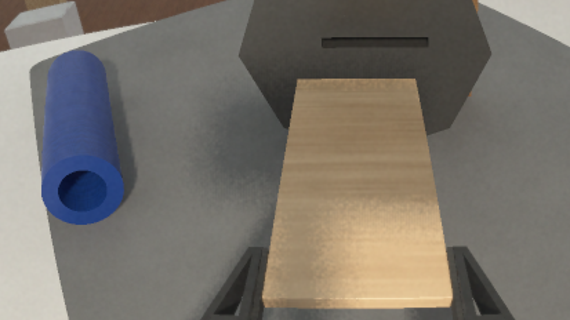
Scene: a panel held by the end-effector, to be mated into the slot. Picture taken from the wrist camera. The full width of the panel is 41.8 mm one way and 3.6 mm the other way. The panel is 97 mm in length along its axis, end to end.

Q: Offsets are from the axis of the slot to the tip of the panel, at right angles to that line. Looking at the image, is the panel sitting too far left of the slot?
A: Yes
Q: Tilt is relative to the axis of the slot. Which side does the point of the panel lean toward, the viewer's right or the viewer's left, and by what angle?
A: The viewer's left, 3°
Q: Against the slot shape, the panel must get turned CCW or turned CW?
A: CCW
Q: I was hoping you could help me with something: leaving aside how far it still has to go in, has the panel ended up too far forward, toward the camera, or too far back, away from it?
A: back
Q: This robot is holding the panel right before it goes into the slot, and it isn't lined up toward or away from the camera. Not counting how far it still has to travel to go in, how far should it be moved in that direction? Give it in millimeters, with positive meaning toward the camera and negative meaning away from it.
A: +3 mm
